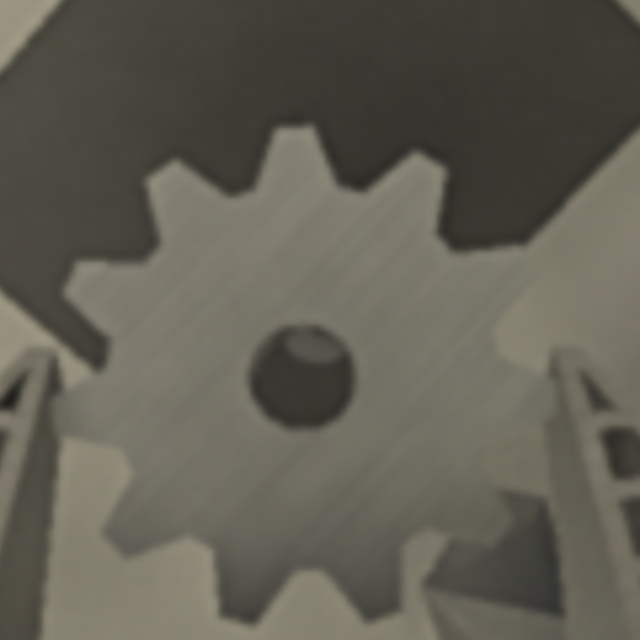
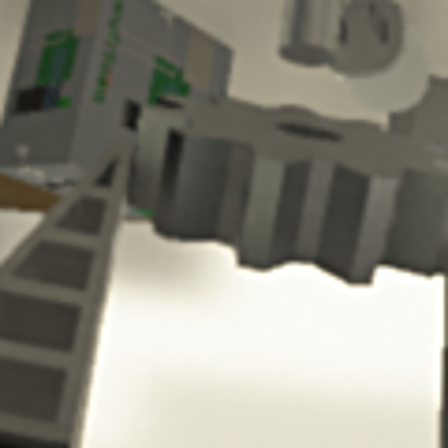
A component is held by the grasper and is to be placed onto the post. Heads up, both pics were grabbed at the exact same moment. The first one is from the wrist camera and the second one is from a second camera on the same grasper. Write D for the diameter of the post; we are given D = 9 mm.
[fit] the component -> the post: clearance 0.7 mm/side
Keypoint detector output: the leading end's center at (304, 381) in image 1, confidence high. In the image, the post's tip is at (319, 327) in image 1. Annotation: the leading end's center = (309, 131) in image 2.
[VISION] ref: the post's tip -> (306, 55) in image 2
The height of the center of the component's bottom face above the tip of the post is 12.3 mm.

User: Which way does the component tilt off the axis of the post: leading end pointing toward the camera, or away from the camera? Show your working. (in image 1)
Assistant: Leading end at (304, 381)
10 mm back along its center line: (303, 378)
If it were straight, that would be at (304, 424)
The difference has a component of 40.9 px toward the camera
At about 8.85 px/mm, that's 40.9 / 8.85 = 4.6 mm
Its tail end leans asin(4.6 / 10) = 27° that way, so its leading end points away from the camera
Final answer: away
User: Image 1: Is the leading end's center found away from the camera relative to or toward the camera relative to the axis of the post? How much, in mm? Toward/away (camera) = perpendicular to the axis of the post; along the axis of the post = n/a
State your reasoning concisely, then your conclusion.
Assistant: Image 1: leading end at (304, 381), post at (319, 327)
Image 2: leading end at (309, 131), post at (306, 55)
Let g be the gap along the axis, d the offset away from image 1's camera, and s the offset to the right in image 1
s ≈ -1.6 mm
In image 1 it looks 5.8 mm out along the axis: 0.4 g + 0.92 d + 0.01 s = 5.8
In image 2 it looks 11.1 mm out along the axis: 0.92 g - 0.38 d - 0.06 s = 11.1
Solving: g = 12.4 mm, d = 1.0 mm
Final answer: away, 1.0 mm
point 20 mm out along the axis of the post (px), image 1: (319, 405)
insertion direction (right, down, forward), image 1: [0.01, -0.20, 0.98]
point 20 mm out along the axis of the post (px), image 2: (291, 182)
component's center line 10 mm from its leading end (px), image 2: (296, 196)
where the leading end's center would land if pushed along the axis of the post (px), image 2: (318, 54)
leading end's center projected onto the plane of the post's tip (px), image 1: (305, 335)
